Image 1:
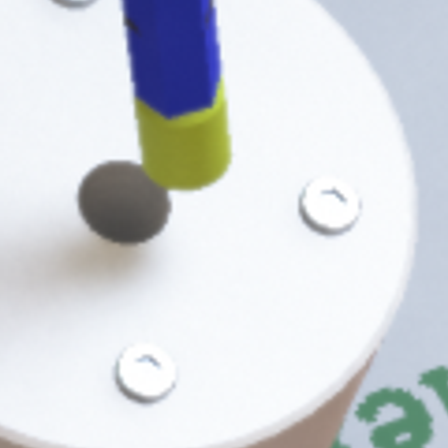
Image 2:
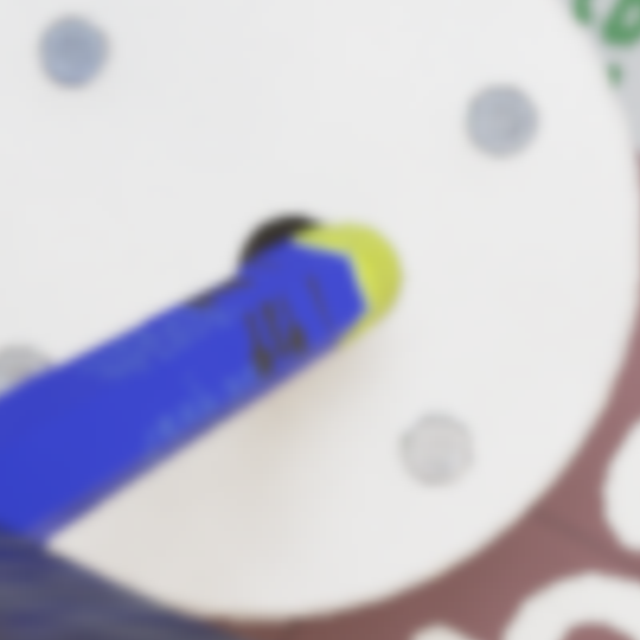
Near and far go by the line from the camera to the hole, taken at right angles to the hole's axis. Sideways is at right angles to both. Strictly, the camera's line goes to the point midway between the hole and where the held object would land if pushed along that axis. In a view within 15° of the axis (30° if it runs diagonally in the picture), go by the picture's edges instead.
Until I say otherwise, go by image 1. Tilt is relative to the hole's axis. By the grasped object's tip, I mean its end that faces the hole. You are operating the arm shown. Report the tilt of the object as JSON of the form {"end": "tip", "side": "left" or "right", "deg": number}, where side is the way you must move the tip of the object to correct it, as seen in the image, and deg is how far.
{"end": "tip", "side": "left", "deg": 15}
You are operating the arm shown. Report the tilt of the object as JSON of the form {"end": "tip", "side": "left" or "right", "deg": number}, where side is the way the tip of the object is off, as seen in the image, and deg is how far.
{"end": "tip", "side": "right", "deg": 15}
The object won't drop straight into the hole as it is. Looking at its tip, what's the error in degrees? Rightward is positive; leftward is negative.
+15°
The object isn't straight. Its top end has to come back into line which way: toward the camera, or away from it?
toward
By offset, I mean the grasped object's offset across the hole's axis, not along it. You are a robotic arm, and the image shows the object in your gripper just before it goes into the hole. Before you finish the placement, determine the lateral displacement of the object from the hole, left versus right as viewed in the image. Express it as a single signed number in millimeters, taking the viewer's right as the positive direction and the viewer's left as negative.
+3.8 mm
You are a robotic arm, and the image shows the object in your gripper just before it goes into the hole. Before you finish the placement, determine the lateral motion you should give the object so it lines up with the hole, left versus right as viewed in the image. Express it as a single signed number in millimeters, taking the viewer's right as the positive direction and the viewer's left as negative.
-3.8 mm
